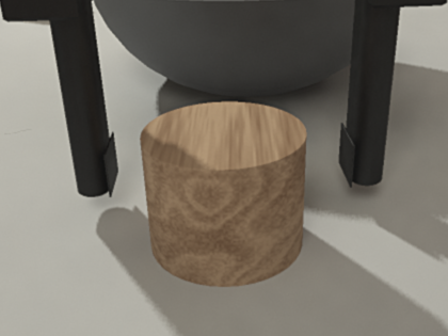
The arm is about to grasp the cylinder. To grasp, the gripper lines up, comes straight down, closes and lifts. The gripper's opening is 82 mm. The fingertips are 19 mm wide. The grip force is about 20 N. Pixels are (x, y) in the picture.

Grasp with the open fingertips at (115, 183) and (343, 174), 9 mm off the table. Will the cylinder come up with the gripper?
No
